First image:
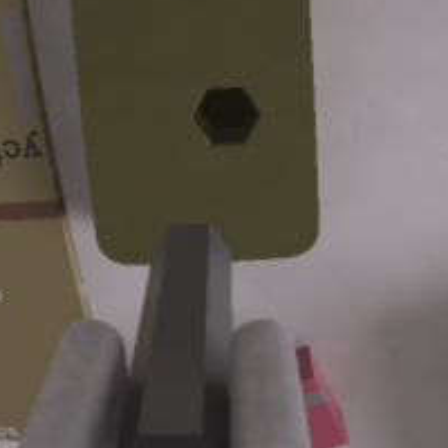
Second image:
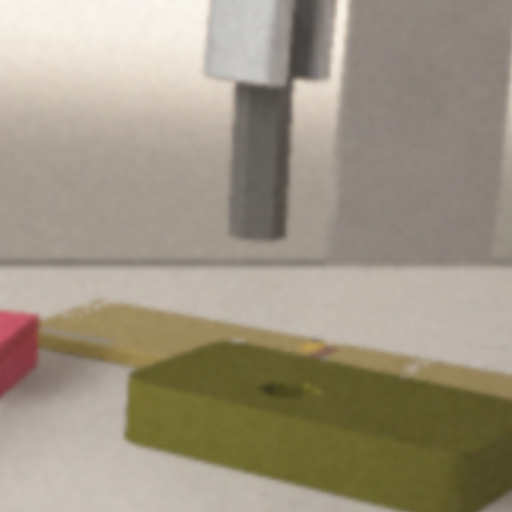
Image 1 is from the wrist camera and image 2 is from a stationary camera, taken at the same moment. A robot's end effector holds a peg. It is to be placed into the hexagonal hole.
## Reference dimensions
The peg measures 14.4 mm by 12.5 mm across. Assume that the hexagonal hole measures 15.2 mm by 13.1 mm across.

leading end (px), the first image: (191, 252)
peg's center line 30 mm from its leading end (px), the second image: (262, 114)
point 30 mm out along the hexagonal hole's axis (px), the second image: (299, 269)
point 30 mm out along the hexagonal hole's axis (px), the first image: (226, 162)
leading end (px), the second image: (257, 236)
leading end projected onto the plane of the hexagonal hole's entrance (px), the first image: (198, 184)
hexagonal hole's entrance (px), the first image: (225, 116)
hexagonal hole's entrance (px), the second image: (289, 390)
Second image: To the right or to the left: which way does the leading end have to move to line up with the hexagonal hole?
right
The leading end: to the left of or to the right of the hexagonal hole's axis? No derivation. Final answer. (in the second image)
left
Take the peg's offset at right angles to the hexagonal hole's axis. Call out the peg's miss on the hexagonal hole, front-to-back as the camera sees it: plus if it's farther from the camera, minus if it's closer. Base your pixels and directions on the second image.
+14 mm
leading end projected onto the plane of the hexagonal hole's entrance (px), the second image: (246, 371)
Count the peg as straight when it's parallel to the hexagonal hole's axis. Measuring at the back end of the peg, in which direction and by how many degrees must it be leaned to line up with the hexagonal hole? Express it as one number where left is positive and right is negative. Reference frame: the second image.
-2°
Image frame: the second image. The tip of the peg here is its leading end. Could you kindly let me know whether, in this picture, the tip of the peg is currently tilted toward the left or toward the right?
The tip is tilted toward the right.
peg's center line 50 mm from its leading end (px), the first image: (175, 440)
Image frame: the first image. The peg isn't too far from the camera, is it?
Yes, it is.
